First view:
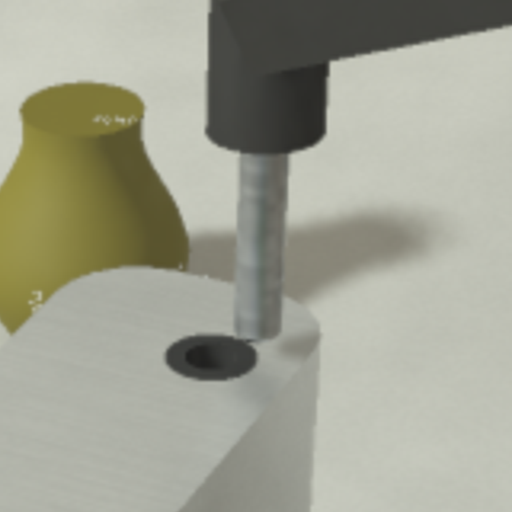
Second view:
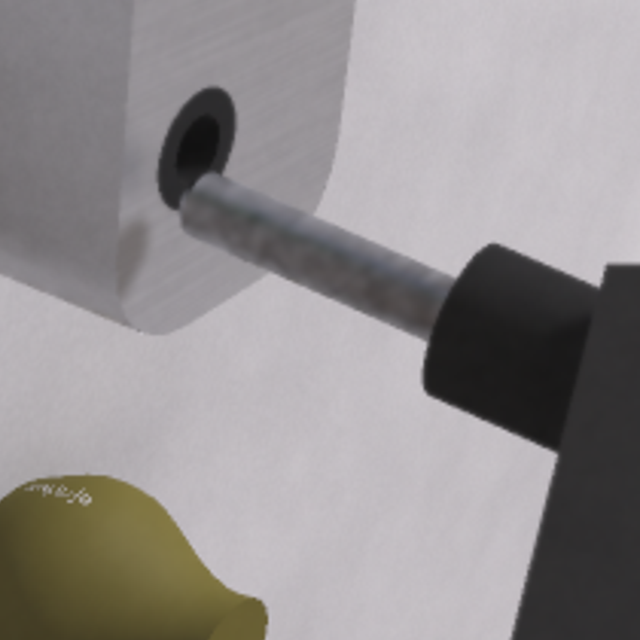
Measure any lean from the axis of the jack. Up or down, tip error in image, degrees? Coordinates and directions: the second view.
Up 2°
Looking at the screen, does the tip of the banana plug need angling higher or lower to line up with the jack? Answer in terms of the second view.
Lower
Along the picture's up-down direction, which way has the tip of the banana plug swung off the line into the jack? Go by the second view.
Upward
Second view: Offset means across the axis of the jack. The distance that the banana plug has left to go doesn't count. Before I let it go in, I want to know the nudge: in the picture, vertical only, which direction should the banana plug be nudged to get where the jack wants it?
Up
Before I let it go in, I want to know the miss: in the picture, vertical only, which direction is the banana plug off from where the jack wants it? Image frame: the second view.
Down
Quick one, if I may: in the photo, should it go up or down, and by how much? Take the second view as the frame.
Up, 2.9 mm
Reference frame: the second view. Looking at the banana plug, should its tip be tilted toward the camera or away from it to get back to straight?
away
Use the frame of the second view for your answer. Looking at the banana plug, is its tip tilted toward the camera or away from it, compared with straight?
toward
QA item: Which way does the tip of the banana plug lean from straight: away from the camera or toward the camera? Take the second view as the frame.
The tip leans 3° toward the camera.
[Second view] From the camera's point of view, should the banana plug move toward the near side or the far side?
Toward the far side.
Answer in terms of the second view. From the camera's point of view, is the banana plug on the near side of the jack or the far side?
The near side.
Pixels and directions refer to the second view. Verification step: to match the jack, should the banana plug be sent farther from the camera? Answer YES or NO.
YES
